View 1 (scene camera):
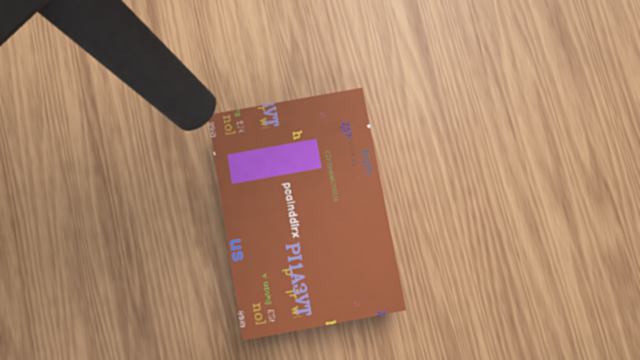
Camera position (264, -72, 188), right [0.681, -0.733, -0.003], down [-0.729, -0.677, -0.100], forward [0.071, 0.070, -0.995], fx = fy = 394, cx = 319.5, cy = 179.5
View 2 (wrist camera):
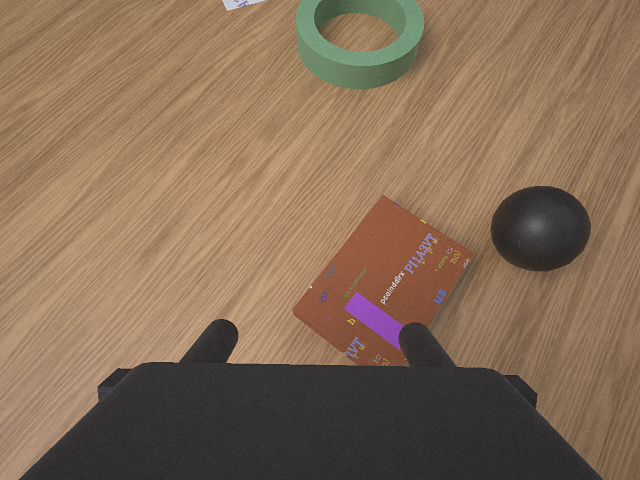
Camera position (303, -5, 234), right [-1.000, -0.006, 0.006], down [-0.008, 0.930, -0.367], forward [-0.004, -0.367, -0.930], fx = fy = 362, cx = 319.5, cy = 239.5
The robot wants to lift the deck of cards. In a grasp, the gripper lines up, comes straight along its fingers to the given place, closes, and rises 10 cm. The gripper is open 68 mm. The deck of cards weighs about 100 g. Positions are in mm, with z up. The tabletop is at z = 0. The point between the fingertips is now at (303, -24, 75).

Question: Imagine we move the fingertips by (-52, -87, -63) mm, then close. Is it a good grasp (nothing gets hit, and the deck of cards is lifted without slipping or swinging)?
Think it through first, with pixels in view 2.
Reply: Open fingertips: (345, 214) and (445, 216)
Their height above the table: 12 mm
Way in: clear.
The fingers overlap it by 13 mm from their tips.
They meet a corner or a slope.
That's too steep for friction to hold.
Answer: No.
